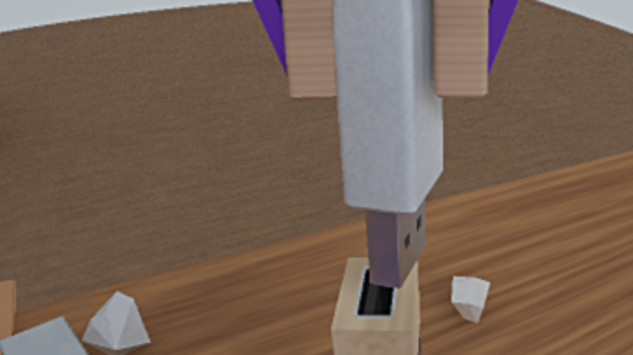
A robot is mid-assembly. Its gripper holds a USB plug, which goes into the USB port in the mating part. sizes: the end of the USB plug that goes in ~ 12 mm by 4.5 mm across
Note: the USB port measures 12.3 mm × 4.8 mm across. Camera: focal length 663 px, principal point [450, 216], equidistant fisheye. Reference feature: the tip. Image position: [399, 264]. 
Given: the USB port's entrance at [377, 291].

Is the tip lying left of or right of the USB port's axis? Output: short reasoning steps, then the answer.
Tip at [399, 264], USB port at [377, 291]
Gap along the axis ≈ 5.6 mm
Pushed straight in, it lands at [400, 296]
Its miss has a component of 22.9 px right
Scale that way ≈ 6.77 px/mm
Offset = 22.9 / 6.77 = 3.4 mm
Answer: Right
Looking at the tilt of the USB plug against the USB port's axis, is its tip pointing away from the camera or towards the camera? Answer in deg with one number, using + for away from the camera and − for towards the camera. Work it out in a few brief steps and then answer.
If it were straight, the USB plug would be seen about 57° from end-on
It's seen about 57° from end-on
Its rear end leans 57 - 57 = 0°
Answer: 0
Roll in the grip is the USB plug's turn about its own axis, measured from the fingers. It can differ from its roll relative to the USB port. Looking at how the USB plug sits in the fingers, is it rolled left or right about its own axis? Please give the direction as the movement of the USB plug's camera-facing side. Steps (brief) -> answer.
Across its tip, its midline runs from [384, 262] to [414, 266]
Square in the fingers, that would run from [383, 264] to [415, 264]
So it's rolled about 15° left
Answer: Left
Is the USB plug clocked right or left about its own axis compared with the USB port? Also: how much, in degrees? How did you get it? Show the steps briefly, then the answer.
Across its tip, its midline runs from [384, 262] to [414, 266]
Matched to the USB port, that would run from [383, 264] to [415, 264]
So it's rolled about 15° left
Answer: 15° left
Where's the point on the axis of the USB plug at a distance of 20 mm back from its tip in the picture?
[393, 132]
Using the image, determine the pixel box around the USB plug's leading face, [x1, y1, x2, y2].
[369, 241, 426, 290]
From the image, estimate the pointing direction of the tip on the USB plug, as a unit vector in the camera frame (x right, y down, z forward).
[0.00, 0.88, 0.48]
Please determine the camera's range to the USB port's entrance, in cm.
9.9 cm
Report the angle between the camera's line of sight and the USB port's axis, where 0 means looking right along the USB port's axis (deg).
55
